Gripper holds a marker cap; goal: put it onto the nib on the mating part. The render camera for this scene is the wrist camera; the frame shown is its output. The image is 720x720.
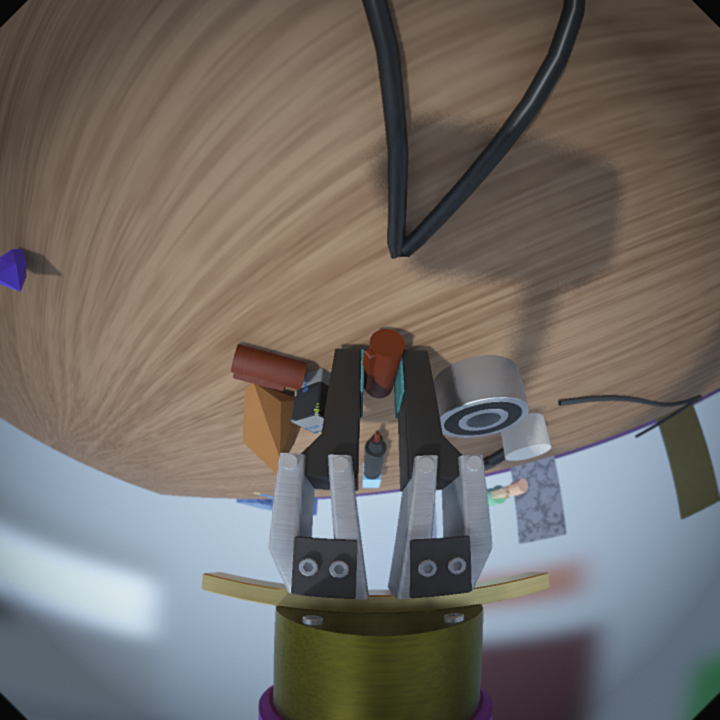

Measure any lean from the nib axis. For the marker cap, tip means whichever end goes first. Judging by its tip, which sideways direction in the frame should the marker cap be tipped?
Right

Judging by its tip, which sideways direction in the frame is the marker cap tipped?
Left

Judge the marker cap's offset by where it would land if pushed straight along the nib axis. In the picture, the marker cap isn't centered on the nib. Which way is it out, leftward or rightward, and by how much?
Leftward, 2.4 mm

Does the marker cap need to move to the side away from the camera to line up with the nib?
Yes

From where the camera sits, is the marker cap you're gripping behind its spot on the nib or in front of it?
In front
